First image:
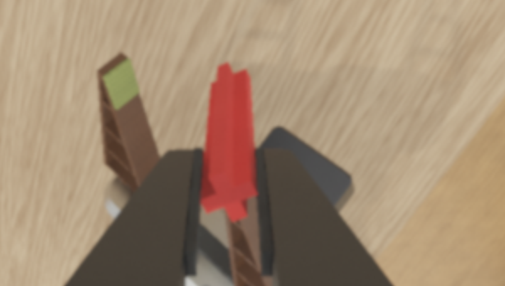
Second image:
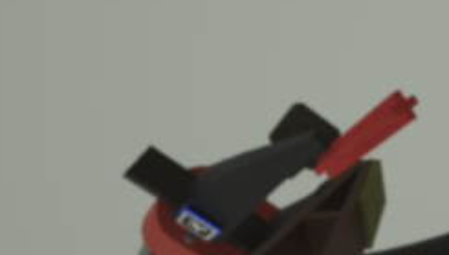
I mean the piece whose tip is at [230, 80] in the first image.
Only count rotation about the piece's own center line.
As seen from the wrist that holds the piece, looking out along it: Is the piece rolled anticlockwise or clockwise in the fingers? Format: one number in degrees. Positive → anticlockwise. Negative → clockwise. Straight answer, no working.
+24
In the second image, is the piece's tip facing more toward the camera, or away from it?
toward
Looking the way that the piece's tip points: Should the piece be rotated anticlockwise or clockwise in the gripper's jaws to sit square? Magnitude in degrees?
24° clockwise
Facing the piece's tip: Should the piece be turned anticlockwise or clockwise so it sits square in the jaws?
anticlockwise
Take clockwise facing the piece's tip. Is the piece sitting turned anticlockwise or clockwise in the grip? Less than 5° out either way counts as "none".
clockwise
